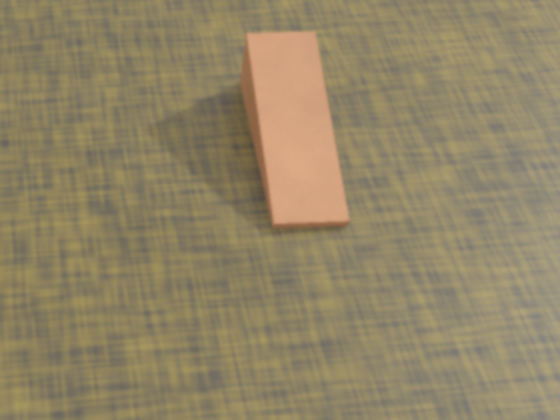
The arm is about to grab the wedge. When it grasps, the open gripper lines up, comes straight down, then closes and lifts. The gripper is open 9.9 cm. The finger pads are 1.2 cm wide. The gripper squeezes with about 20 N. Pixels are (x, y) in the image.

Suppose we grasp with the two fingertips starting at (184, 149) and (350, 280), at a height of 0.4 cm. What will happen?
It slips out of the fingers as they lift.
